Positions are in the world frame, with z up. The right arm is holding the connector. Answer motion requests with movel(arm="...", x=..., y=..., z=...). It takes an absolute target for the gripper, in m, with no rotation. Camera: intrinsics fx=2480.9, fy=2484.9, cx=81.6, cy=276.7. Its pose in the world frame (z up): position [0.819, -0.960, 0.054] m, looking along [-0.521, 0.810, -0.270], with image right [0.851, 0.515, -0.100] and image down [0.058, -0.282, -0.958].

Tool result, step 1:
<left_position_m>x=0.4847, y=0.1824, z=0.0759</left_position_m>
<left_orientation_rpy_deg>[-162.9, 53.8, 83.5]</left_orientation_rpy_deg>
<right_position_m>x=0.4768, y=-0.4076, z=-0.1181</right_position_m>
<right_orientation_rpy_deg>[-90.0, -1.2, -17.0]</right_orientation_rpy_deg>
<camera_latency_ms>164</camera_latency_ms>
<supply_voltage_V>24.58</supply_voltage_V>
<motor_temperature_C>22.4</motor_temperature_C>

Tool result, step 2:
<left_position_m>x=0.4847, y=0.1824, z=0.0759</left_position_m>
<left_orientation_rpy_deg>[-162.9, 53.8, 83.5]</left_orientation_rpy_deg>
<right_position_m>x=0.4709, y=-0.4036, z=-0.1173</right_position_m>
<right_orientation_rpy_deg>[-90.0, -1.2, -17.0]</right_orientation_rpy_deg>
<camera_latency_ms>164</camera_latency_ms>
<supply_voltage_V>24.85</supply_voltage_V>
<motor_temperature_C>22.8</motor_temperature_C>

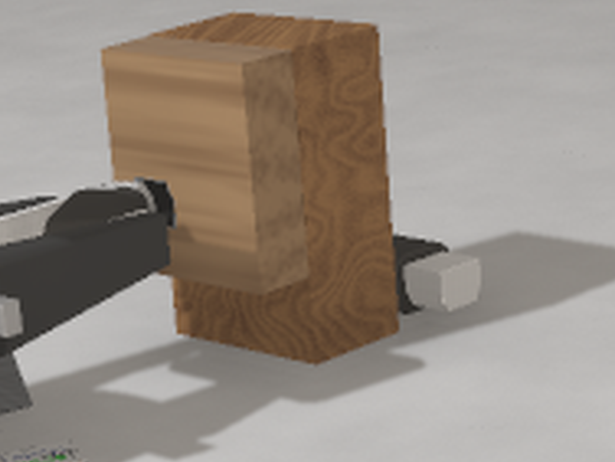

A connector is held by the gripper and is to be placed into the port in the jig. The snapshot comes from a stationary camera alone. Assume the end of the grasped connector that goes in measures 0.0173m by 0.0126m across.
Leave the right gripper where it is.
movel(arm="right", x=0.4709, y=-0.4036, z=-0.1173)
